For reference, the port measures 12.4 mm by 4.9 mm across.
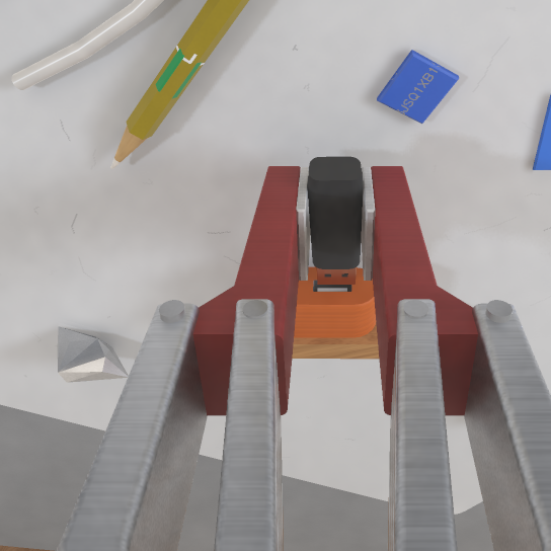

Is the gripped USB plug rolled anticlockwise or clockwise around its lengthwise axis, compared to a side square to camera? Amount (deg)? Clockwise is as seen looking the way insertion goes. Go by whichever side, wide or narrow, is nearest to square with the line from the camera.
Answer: 1° clockwise

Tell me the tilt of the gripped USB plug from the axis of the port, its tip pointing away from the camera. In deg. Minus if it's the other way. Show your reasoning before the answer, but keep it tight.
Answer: If it were straight, the gripped USB plug would be seen about 41° from end-on
It's seen about 32° from end-on
Its rear end leans 41 - 32 = 9° nearer to the camera, so its tip points further from the camera
So: 9

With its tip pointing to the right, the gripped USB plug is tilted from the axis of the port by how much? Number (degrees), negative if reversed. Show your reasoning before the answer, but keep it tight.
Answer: Tip at (336, 278)
50 mm back along its center line: (335, 173)
If it were straight, that would be at (337, 152)
The difference has a component of 2.4 px to the left
At about 3.9 px/mm, that's 2.4 / 3.9 = 0.6 mm
Its rear end leans asin(0.6 / 50) = 1° that way, so its tip points to the right
So: 1

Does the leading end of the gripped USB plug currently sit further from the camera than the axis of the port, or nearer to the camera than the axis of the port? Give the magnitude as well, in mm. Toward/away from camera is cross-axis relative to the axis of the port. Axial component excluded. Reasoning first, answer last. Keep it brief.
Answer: Tip at (336, 278), port at (332, 285)
Gap along the axis ≈ 3.4 mm
Pushed straight in, it lands at (336, 285)
Its miss has a component of 0.0 px nearer to the camera
Scale that way ≈ 2.39 px/mm
Offset = 0.0 / 2.39 = 0.0 mm
So: 0.0 mm
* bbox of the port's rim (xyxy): [313, 280, 352, 291]
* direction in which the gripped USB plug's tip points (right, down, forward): [0.01, 0.63, 0.78]
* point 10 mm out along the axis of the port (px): (332, 264)
